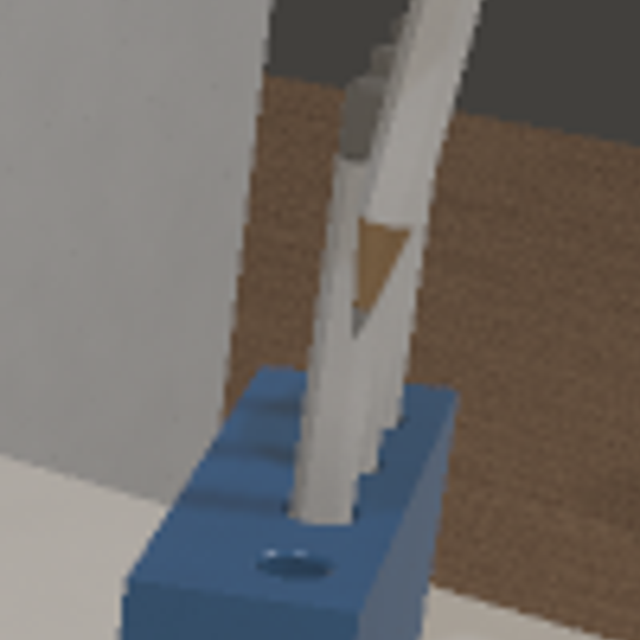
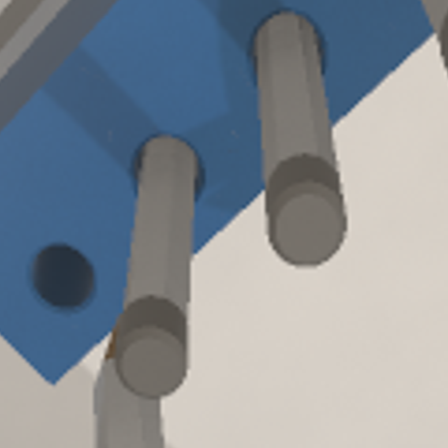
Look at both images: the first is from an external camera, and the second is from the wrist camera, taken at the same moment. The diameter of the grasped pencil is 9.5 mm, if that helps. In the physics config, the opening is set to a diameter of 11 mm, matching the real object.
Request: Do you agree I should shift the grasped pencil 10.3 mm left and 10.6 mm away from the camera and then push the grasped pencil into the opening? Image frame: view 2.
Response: Not yet. Tilt the grasped pencil's rear end 6 degrees left and 3 degrees towards the camera, pivoting on its leading end. Then make that move, and guide it straight in.
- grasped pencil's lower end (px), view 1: [354, 336]
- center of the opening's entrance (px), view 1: [293, 564]
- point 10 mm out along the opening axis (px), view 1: [302, 501]
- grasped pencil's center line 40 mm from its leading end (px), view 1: [427, 68]
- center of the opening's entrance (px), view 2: [62, 278]
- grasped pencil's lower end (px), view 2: [120, 317]
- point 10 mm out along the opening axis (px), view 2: [56, 304]
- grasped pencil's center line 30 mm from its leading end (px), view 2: [128, 432]
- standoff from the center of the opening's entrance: 31.4 mm
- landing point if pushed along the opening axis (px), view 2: [131, 234]
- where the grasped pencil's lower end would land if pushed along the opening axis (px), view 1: [327, 536]
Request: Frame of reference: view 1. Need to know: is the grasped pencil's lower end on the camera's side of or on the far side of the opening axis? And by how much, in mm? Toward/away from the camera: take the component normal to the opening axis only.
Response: far side, 14.1 mm
